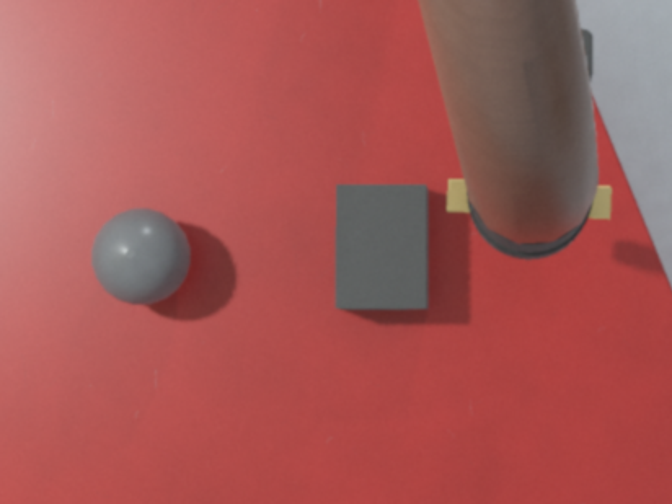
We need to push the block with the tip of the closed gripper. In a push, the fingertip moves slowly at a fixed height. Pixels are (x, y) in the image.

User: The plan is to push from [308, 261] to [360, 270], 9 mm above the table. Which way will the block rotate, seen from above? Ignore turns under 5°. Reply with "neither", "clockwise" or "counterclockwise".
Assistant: counterclockwise
